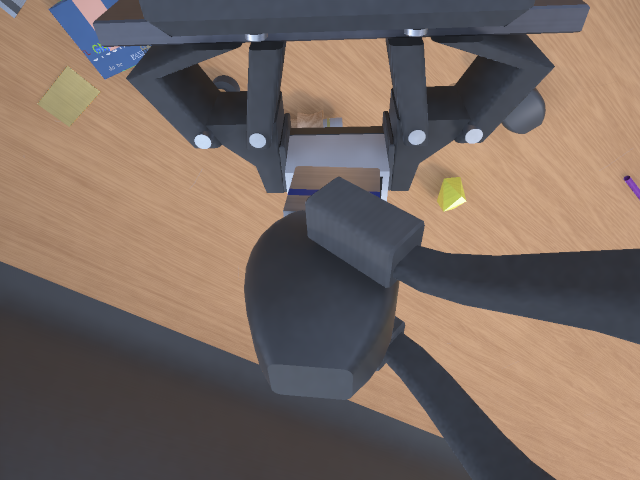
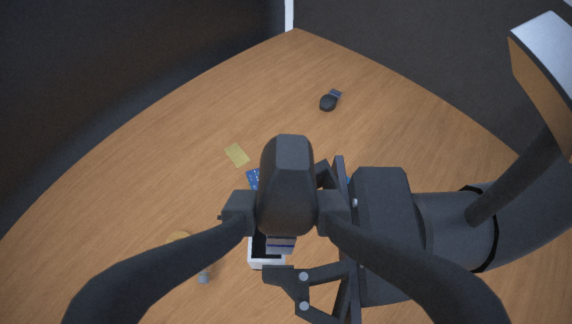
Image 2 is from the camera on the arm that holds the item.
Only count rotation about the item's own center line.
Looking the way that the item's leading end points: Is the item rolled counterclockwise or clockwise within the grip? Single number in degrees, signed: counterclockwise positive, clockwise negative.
0
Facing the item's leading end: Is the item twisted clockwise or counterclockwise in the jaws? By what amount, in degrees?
0 degrees
